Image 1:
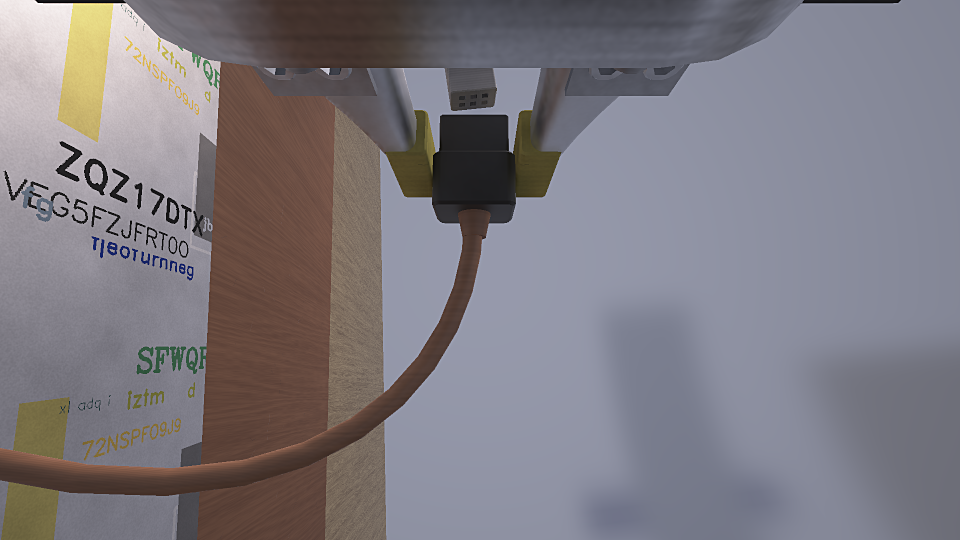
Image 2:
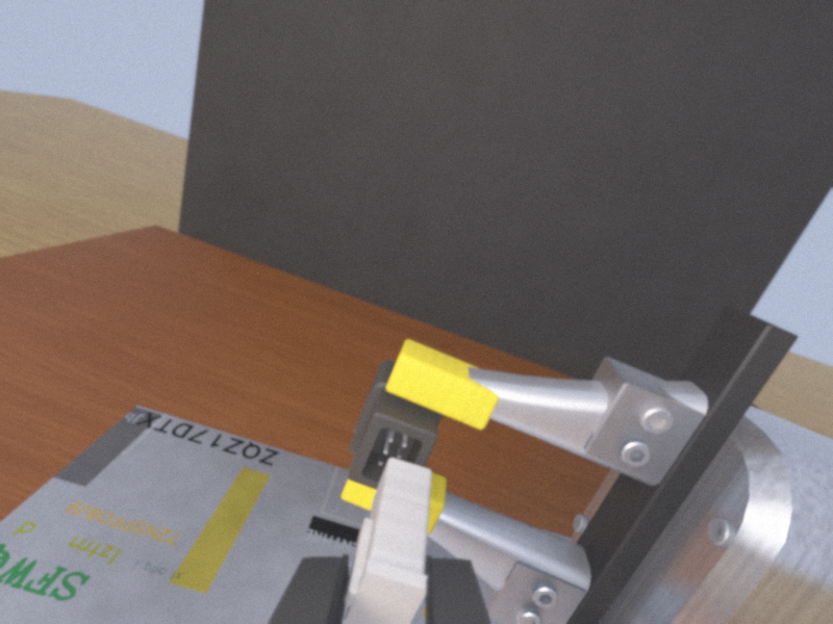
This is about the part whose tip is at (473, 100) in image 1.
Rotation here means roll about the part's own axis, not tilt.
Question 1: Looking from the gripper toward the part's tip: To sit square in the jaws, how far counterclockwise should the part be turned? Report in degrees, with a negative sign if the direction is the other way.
18
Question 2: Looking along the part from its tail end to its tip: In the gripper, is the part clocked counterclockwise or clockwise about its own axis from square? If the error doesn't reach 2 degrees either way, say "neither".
clockwise
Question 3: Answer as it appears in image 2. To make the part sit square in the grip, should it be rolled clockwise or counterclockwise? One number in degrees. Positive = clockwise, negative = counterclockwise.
-18
